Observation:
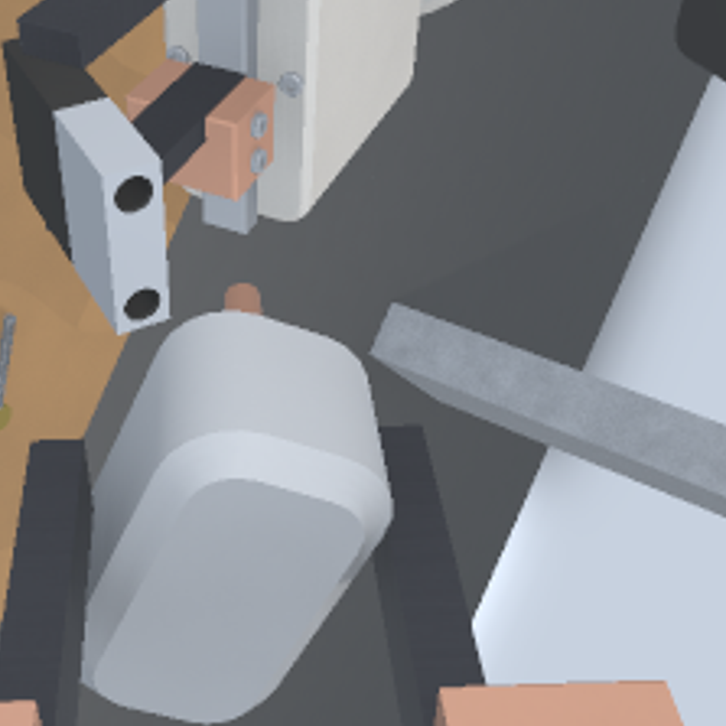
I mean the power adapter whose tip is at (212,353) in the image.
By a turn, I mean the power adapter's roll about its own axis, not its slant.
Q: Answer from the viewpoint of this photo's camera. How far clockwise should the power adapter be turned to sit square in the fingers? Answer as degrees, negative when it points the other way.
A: -24
